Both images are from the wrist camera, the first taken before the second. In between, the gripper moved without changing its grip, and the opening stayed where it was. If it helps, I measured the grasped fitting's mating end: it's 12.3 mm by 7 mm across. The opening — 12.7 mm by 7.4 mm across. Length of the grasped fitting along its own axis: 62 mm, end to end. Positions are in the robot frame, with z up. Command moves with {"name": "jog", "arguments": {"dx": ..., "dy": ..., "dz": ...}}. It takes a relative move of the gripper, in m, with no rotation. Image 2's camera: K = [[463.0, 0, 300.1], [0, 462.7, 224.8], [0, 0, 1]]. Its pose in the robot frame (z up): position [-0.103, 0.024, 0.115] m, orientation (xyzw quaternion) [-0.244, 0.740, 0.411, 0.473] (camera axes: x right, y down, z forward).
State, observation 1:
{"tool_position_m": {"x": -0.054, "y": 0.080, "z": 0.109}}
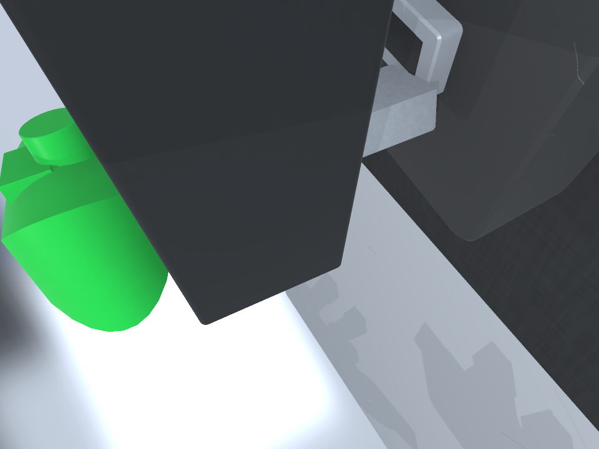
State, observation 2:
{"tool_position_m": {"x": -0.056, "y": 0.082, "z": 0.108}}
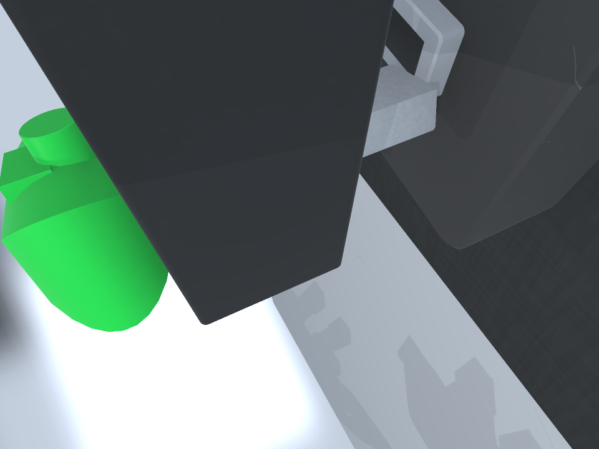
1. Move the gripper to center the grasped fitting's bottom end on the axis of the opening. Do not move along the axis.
{"name": "jog", "arguments": {"dx": 0.007, "dy": -0.006, "dz": 0.000}}

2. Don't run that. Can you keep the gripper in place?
{"name": "jog", "arguments": {"dx": 0.000, "dy": 0.000, "dz": 0.000}}

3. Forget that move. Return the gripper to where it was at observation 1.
{"name": "jog", "arguments": {"dx": 0.002, "dy": -0.002, "dz": 0.001}}
